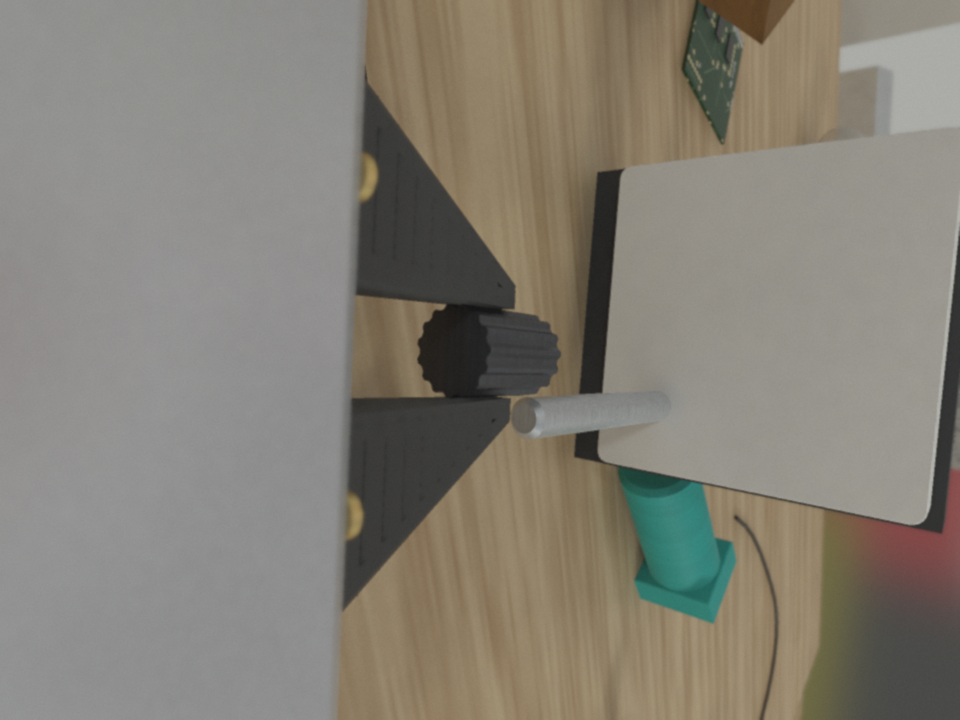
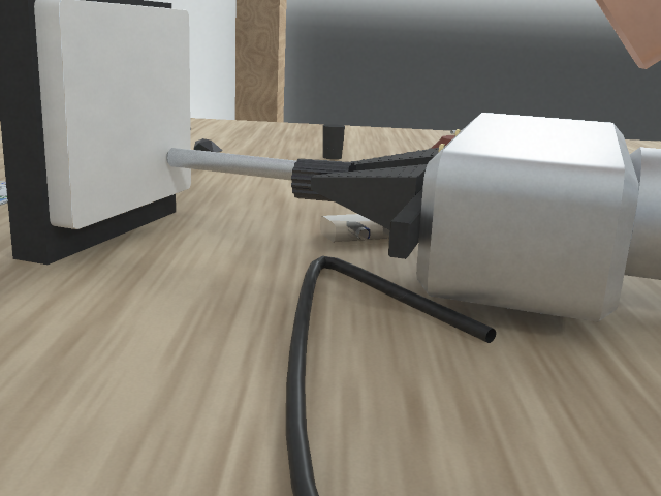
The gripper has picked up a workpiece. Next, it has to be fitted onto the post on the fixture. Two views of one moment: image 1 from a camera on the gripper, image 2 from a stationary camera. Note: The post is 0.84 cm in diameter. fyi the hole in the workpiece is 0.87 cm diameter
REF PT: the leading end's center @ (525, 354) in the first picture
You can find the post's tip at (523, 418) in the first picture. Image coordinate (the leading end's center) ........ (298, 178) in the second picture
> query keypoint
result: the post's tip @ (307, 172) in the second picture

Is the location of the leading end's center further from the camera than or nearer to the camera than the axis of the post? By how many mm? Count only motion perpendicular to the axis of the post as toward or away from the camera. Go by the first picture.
nearer, 1.2 mm

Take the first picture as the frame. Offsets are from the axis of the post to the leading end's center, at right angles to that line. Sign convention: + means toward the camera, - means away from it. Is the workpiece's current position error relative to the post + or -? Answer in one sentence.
The error is +.

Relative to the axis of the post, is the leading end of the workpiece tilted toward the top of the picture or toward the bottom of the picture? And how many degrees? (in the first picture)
0 deg

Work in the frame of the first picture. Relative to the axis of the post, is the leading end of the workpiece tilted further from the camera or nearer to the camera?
further

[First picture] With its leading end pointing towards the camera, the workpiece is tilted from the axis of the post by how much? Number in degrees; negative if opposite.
-2
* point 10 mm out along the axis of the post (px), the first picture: (492, 421)
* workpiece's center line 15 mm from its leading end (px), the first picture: (478, 352)
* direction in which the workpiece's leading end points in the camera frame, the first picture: [0.60, 0.02, 0.80]
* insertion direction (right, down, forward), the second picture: [-0.95, -0.14, 0.29]
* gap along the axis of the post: 0.7 mm
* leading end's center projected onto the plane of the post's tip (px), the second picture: (297, 178)
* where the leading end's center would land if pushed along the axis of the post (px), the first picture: (527, 354)
